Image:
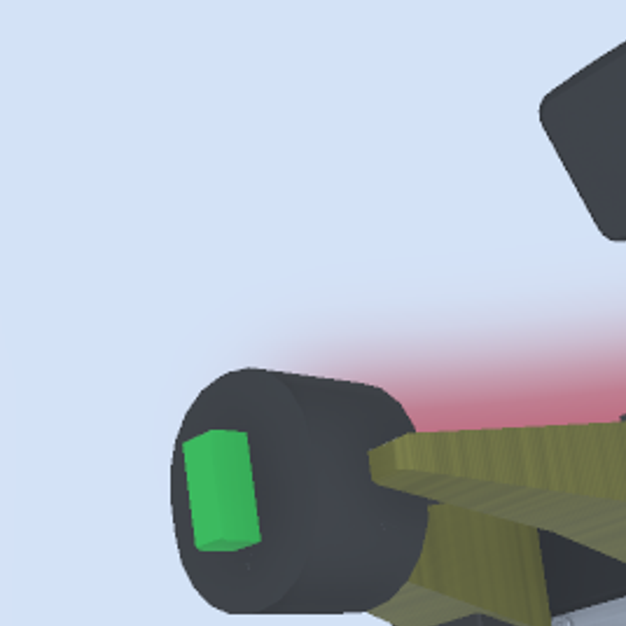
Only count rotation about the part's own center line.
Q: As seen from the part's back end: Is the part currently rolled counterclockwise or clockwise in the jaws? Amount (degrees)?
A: 2° counterclockwise
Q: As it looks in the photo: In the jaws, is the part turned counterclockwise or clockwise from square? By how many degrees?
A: 2° clockwise
